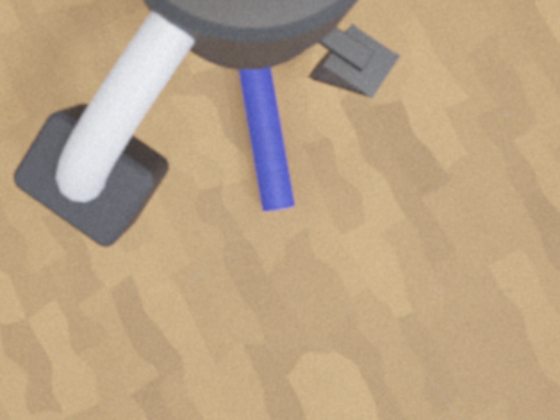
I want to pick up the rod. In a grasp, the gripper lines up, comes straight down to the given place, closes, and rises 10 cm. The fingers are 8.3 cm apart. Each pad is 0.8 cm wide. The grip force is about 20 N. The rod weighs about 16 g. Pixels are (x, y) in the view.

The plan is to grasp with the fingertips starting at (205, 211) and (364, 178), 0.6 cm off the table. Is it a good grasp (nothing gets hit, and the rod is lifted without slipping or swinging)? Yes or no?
Yes
